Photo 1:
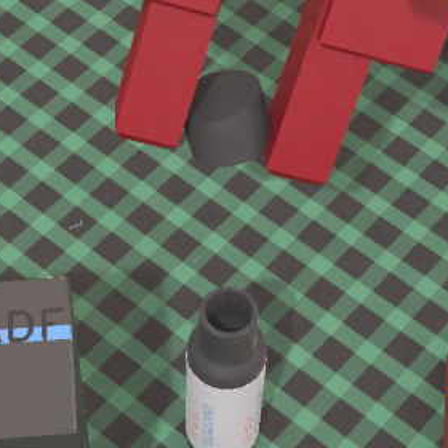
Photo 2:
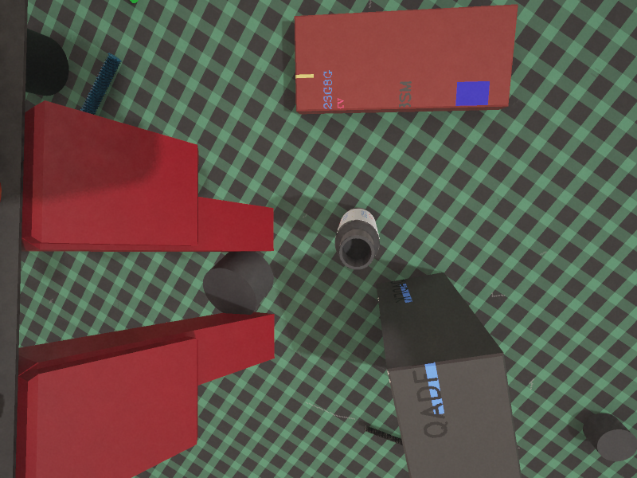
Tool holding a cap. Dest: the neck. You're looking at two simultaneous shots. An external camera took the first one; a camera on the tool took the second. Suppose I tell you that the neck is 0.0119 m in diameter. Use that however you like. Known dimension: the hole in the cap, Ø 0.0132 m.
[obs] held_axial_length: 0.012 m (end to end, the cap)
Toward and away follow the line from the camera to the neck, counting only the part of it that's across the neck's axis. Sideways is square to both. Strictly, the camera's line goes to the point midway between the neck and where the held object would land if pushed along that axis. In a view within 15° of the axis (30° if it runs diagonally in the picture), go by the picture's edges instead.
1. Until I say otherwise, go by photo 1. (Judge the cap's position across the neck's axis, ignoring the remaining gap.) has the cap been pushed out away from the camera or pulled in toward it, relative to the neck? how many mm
pushed out away from the camera, 33.2 mm
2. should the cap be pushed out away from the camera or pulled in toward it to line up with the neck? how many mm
pulled in toward the camera, 33.2 mm
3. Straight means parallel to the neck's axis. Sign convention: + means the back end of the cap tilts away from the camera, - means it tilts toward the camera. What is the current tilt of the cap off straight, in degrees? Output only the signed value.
+15
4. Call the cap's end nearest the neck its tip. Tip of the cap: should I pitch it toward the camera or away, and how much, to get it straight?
Away, 15°
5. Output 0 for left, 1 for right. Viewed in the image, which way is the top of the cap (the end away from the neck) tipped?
0
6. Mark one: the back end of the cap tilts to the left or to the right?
left
